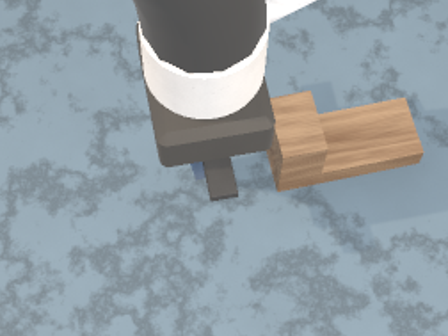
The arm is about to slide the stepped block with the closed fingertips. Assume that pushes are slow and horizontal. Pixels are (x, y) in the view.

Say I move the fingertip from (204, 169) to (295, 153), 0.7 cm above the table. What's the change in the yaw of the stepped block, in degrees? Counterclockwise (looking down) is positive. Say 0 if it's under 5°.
0
